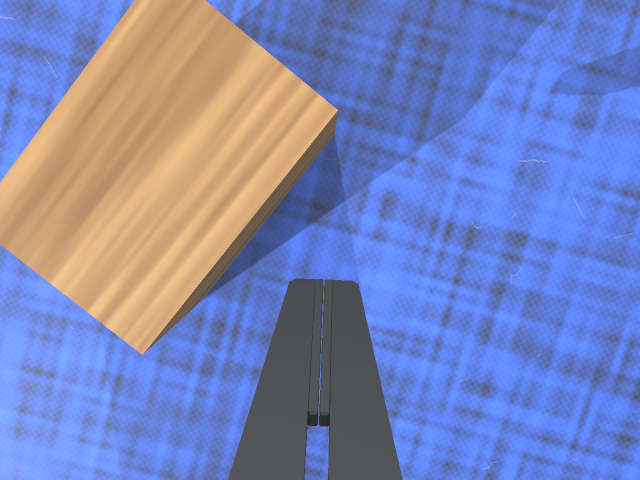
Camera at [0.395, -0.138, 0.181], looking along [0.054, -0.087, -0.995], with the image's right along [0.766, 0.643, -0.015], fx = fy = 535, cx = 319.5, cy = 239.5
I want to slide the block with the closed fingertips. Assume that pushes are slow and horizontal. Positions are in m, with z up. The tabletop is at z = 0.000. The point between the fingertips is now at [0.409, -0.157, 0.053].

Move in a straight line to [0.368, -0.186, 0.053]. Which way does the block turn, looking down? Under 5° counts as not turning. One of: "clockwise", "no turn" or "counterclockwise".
clockwise

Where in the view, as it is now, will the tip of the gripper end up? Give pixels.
[113, 266]

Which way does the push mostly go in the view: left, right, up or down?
left

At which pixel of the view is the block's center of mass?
[185, 170]
